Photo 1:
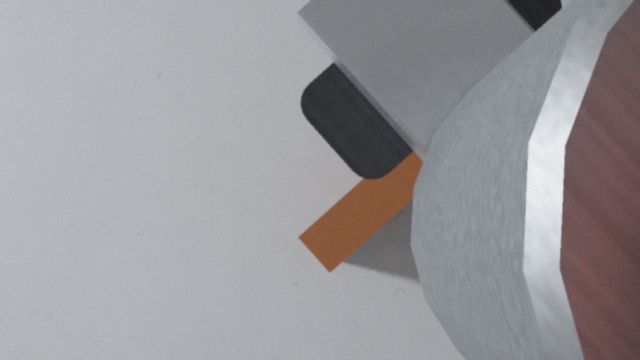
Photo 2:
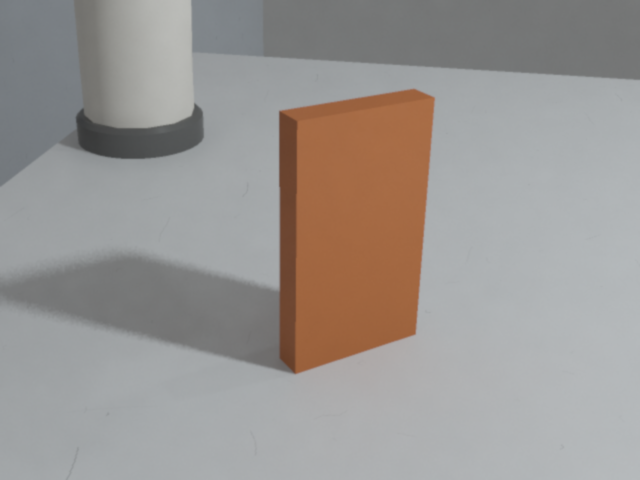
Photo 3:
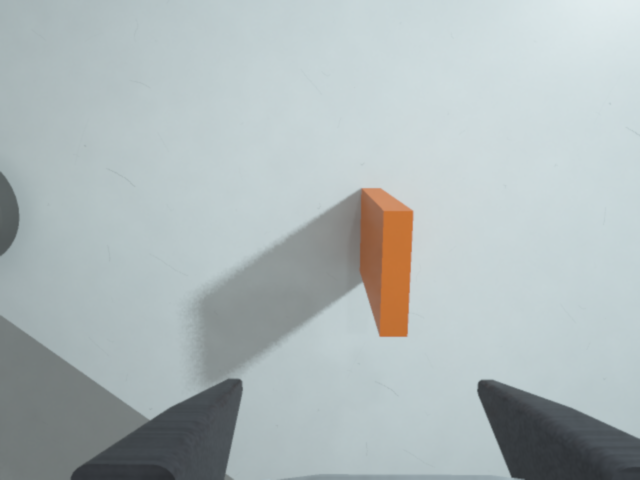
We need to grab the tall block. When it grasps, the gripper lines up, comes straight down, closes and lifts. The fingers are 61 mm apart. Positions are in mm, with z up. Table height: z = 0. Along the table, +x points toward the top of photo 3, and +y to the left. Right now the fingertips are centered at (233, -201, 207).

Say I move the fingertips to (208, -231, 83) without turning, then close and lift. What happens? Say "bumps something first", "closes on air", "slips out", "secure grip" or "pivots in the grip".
secure grip
